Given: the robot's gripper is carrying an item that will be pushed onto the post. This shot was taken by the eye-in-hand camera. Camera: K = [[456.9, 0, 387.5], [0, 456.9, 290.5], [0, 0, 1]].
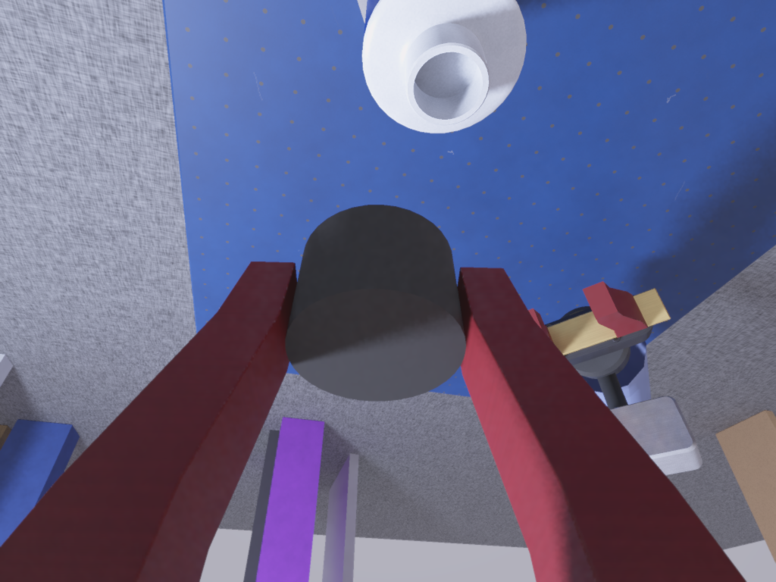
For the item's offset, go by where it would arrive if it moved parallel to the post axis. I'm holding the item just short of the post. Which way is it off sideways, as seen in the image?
Left.
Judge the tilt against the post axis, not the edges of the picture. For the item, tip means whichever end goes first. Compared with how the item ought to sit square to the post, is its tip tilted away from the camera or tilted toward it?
Away from the camera
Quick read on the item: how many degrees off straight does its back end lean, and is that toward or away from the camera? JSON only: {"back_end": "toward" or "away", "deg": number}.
{"back_end": "toward", "deg": 6}
